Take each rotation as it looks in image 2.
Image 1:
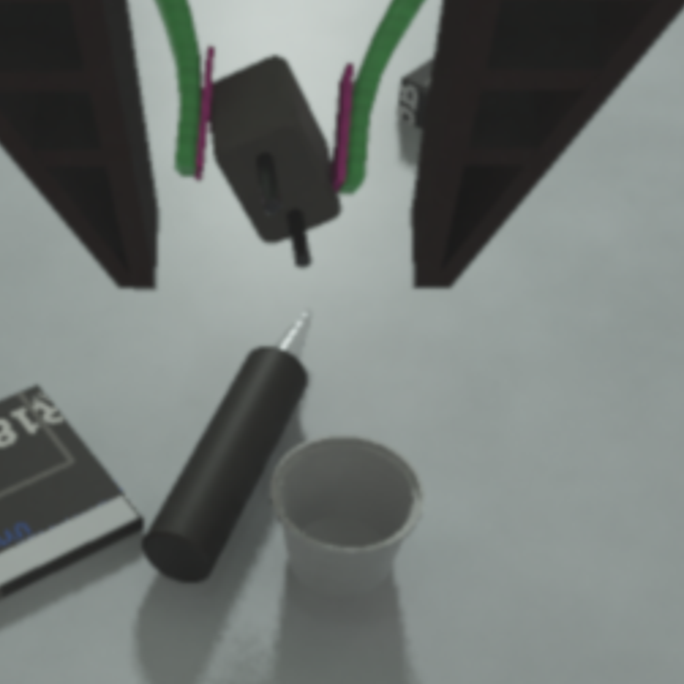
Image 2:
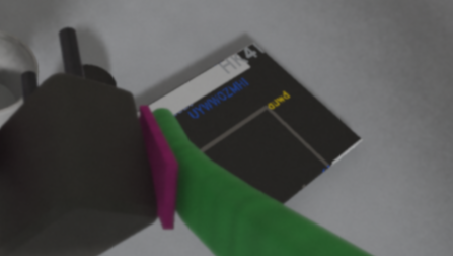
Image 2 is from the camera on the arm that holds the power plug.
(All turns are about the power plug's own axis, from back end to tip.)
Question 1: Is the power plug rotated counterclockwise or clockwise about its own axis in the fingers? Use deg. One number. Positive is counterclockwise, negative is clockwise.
-31
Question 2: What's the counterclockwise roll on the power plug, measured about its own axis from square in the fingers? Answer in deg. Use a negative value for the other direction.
-31
